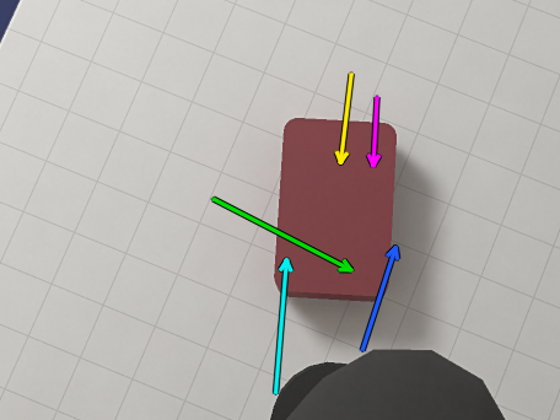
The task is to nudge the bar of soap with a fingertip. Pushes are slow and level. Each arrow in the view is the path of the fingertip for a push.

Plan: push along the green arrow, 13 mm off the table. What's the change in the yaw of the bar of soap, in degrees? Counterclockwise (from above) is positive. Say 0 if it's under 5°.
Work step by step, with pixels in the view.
The push goes from [213, 199] to [350, 269].
In the view, it goes mostly right.
The center of mass is at [335, 210].
The push's line passes below the center of mass.
Pushing right, below the center of mass, turns it counterclockwise.
Answer: 42
